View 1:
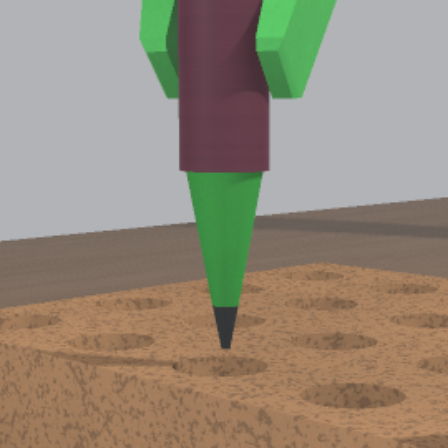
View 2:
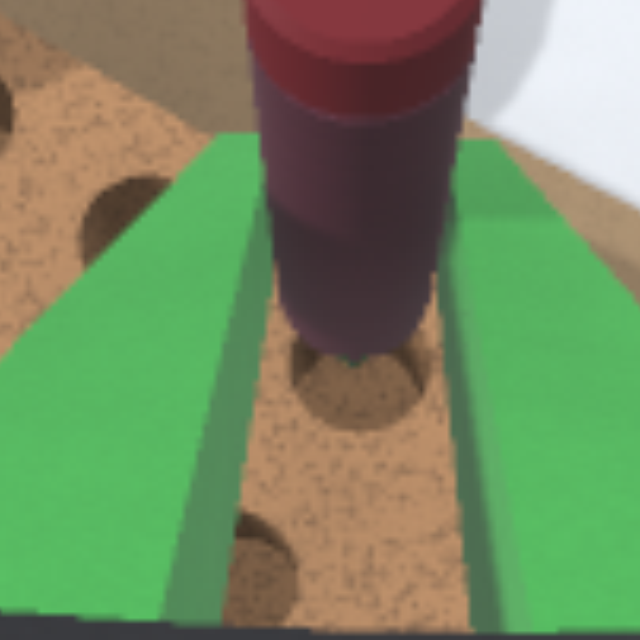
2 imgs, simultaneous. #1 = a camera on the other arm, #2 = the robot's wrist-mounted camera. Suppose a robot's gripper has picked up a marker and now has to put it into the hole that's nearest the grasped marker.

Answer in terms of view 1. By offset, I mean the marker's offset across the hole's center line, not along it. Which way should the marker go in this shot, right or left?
It should go left.
